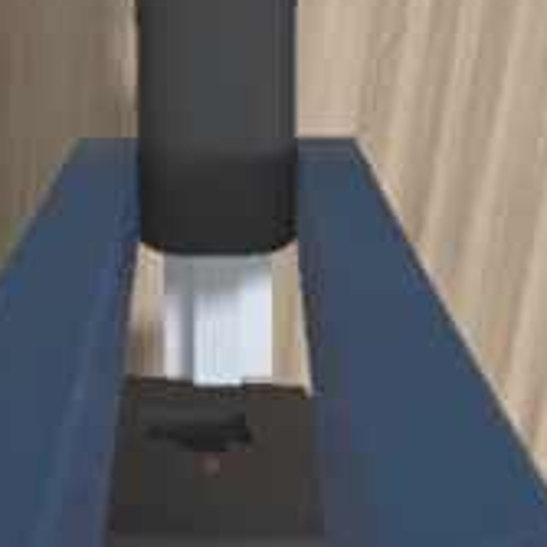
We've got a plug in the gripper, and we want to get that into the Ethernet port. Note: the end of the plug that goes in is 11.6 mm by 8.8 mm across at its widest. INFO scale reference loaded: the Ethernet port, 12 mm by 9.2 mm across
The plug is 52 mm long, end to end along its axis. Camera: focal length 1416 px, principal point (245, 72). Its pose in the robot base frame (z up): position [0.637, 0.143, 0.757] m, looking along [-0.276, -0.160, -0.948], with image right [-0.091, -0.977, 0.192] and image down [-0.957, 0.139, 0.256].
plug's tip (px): (218, 364)
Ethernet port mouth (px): (196, 425)
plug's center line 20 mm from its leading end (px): (217, 194)
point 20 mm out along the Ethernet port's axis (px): (224, 256)
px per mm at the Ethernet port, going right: 9.1
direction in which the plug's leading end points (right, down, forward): [0.00, 0.98, 0.21]
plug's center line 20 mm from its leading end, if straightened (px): (247, 197)
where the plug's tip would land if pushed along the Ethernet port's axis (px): (211, 408)
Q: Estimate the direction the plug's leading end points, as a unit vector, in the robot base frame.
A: [-0.99, 0.10, 0.05]
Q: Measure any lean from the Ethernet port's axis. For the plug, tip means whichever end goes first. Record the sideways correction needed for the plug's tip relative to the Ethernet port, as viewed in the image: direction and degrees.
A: Left, 9.4°
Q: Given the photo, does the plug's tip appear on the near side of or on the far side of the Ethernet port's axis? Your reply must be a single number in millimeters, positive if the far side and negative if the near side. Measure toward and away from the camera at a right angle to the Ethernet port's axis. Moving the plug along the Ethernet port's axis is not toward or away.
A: 4.5
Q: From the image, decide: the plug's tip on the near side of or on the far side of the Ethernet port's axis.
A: far side
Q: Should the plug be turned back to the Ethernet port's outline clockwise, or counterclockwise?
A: counterclockwise
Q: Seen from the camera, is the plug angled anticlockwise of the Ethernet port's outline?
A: No
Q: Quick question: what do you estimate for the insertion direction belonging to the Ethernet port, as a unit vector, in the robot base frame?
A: [-0.97, 0.25, 0.00]
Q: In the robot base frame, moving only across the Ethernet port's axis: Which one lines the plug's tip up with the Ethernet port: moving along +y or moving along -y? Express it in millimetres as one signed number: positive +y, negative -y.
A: 2.3
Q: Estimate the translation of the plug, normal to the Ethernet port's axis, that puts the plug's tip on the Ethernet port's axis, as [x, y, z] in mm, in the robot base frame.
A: [0.6, 2.3, 4.0]
